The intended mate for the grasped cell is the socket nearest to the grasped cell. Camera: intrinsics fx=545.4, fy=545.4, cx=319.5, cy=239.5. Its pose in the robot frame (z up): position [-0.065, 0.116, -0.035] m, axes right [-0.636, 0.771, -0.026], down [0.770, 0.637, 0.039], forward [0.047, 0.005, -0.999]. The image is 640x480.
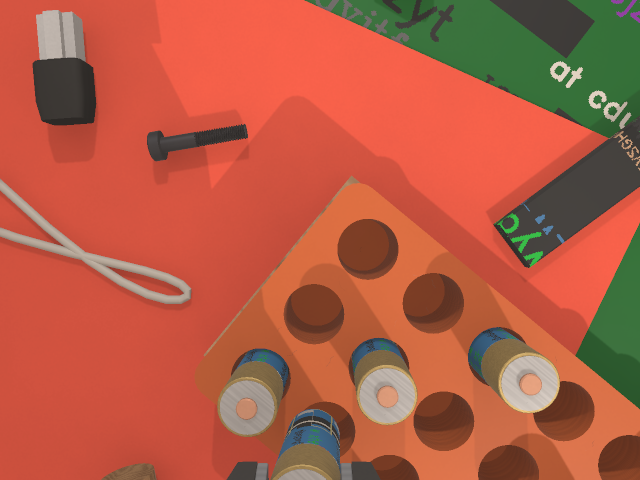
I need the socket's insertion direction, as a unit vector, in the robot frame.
[0.00, 0.00, -1.00]
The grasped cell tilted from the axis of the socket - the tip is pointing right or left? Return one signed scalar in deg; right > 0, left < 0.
1
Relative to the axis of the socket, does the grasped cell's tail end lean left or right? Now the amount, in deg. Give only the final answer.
Left, 1 deg
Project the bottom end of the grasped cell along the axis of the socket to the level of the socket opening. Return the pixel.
(313,432)
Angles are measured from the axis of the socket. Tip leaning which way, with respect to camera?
Away from the camera.
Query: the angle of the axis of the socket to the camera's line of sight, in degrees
22 deg
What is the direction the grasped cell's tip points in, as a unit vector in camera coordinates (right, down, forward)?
[0.03, 0.10, 0.99]
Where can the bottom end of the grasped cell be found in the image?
(313,435)
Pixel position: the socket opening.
(325,431)
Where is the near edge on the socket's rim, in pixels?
(327,401)
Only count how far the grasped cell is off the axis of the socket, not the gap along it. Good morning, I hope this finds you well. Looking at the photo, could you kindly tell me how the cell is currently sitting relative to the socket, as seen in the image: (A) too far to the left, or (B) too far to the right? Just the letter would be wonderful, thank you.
A
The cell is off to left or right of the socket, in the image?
Left
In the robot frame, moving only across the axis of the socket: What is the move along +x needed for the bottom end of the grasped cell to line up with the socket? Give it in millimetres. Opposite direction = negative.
-2.3
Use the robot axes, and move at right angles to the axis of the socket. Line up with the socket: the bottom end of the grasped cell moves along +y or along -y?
+y
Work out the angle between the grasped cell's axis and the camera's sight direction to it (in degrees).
14 deg
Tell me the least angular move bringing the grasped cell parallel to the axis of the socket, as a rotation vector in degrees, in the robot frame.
[-5, 6, 0]
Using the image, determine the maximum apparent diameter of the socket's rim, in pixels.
60 px
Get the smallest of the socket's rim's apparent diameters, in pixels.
59 px
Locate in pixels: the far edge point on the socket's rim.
(323,460)
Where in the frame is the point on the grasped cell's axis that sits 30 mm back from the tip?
(307,470)
